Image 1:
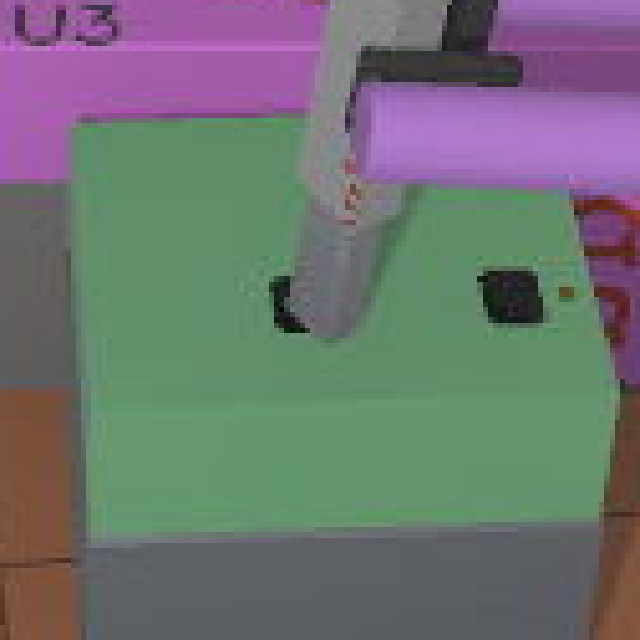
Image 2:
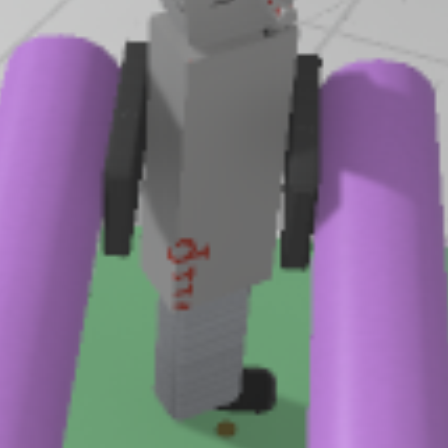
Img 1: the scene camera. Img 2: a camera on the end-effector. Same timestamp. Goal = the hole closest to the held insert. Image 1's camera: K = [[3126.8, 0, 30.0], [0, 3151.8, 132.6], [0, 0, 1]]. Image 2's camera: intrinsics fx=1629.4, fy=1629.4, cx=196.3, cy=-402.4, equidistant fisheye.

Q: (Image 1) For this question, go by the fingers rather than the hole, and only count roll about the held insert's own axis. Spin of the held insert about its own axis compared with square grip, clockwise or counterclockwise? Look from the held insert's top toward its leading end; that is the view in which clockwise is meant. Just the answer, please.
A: counterclockwise
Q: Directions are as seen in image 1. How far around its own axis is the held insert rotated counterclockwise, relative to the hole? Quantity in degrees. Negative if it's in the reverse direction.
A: 32
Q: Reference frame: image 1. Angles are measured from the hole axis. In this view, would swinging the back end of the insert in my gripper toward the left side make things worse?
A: No
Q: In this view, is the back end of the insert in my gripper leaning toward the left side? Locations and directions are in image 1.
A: No
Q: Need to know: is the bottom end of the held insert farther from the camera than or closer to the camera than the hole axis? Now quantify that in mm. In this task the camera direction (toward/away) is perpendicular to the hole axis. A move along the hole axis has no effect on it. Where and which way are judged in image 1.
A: 3 mm closer
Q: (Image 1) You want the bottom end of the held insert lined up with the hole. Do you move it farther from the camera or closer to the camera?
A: farther
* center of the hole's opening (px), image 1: (302, 303)
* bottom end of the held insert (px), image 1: (321, 319)
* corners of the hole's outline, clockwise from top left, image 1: (270, 277), (325, 275), (334, 329), (278, 331)
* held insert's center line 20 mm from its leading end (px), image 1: (349, 186)
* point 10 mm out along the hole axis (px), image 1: (306, 238)
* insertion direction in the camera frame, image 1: [0.01, 0.77, 0.64]
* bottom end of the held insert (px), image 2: (196, 393)
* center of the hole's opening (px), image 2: (229, 387)
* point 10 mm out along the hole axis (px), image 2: (236, 319)
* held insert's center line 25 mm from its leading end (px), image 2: (209, 228)
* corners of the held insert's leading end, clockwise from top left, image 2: (149, 388), (218, 363), (243, 398), (173, 425)
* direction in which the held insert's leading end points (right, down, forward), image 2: [-0.05, 0.91, 0.41]
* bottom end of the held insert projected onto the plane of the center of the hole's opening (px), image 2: (196, 397)
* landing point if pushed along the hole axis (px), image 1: (321, 322)
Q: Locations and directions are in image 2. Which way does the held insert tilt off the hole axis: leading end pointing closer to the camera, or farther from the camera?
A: farther
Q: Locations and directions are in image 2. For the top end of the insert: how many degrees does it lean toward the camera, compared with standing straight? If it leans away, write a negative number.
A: +6°
